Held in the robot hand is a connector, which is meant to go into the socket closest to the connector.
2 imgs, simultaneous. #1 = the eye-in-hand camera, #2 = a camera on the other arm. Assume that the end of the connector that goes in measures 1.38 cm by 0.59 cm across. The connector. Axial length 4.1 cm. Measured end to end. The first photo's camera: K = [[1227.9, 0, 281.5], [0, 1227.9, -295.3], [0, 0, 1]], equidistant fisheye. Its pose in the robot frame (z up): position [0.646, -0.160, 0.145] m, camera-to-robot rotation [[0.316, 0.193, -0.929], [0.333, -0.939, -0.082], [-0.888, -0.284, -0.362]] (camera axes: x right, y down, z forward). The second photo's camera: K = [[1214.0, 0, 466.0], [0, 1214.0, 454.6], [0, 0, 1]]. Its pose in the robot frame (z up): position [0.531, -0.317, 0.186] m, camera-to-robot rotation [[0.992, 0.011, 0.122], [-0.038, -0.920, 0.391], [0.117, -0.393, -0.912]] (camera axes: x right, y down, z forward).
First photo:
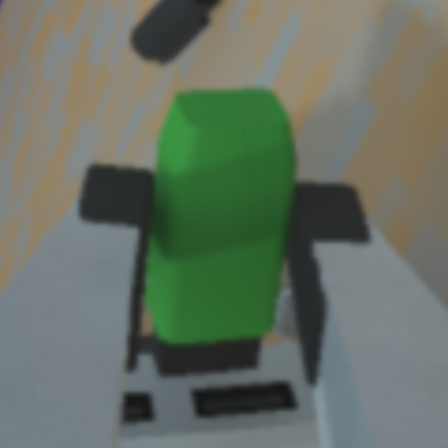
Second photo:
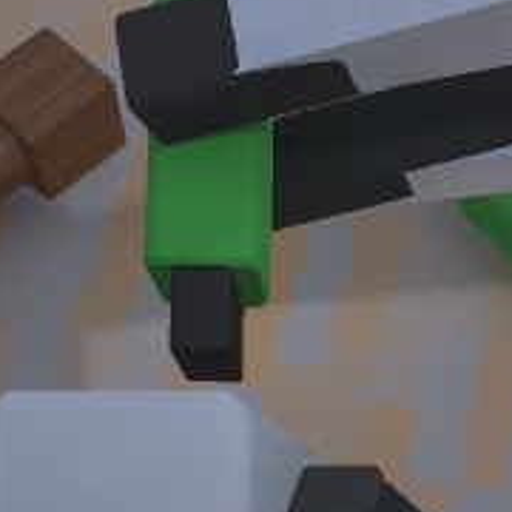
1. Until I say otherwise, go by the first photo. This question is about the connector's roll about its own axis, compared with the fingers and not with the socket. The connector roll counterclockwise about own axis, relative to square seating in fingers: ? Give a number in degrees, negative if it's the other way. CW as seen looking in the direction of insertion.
15
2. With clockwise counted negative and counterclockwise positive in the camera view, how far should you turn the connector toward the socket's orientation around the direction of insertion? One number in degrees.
-6°
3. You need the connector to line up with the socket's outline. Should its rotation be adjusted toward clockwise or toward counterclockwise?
It should be adjusted toward clockwise.
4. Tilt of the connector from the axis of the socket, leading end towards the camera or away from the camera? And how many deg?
1° towards
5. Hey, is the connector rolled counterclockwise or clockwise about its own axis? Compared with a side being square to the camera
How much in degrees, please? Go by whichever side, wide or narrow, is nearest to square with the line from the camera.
18° counterclockwise
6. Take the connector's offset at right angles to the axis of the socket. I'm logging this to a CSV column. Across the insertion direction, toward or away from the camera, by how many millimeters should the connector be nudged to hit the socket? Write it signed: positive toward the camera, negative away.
1
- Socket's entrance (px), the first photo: (244, 399)
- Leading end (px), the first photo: (204, 361)
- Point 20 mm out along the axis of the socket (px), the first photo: (248, 291)
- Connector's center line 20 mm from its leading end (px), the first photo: (216, 247)
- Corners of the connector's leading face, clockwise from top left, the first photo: (150, 352), (247, 343), (259, 370), (159, 379)
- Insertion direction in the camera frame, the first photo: [-0.04, 0.98, 0.19]
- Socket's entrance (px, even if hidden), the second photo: (232, 437)
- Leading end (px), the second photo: (207, 367)
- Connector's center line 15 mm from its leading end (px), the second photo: (211, 224)
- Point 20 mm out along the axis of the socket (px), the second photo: (235, 250)
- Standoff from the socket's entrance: 0.7 cm
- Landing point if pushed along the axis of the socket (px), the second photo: (206, 431)
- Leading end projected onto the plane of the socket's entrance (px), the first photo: (203, 395)
